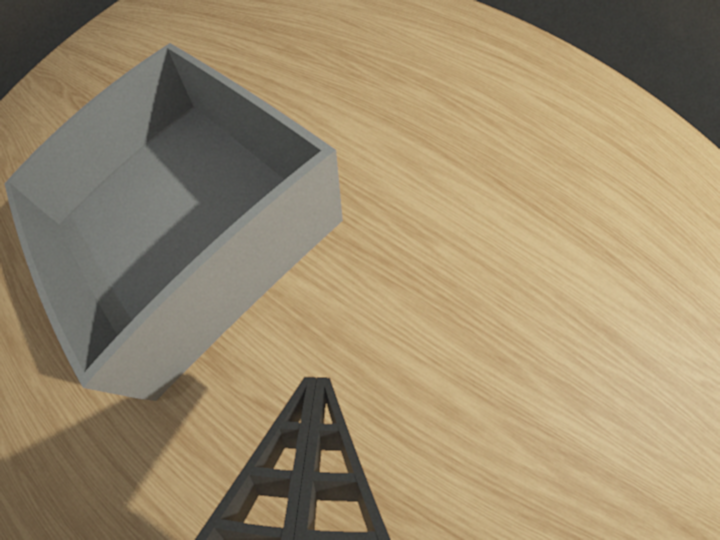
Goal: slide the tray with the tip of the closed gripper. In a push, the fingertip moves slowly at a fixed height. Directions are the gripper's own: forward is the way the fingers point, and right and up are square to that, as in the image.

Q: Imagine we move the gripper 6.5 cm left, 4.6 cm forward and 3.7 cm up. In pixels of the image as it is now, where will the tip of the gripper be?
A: [169, 226]

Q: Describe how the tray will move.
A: It slides along with almost no turn.

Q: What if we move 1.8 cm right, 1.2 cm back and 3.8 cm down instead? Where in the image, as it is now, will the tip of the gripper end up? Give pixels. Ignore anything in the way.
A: [373, 477]

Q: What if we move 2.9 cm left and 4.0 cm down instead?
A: [254, 448]
